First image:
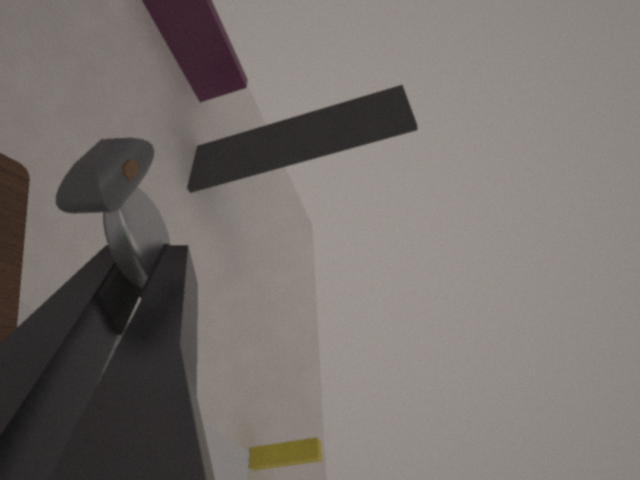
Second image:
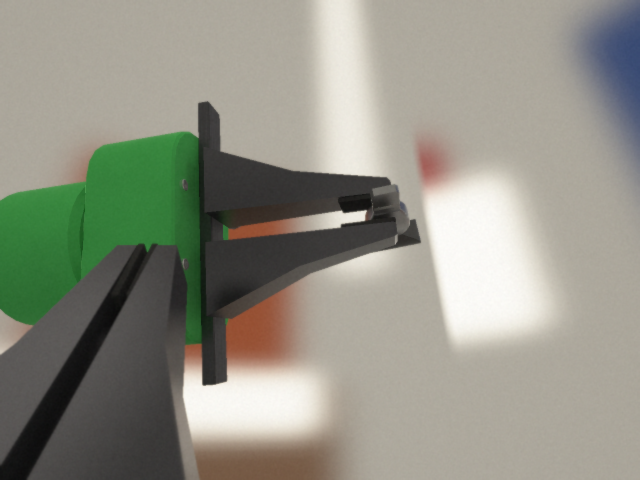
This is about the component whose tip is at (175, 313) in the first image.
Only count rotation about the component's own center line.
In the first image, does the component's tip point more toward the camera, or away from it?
Away
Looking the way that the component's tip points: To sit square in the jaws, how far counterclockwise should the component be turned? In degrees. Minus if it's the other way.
4.7
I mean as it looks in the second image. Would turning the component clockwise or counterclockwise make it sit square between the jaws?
Clockwise
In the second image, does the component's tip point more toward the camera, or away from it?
Toward
